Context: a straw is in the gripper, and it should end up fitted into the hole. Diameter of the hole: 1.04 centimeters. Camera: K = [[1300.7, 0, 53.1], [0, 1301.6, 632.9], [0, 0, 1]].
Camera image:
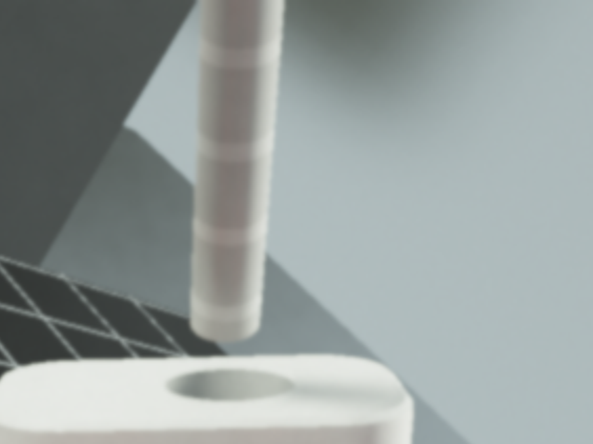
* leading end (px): (224, 322)
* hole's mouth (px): (228, 384)
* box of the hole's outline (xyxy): [163, 368, 294, 401]
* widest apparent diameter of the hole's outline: 130 px
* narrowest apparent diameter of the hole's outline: 33 px
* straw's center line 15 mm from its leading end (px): (234, 137)
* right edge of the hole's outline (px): (294, 384)
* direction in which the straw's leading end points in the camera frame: [0.05, 0.68, 0.73]
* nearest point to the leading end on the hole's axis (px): (229, 317)
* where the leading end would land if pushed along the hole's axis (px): (223, 390)
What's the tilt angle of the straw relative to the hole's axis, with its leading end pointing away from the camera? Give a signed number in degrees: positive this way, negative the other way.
21.8
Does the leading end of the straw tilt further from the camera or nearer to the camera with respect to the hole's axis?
further
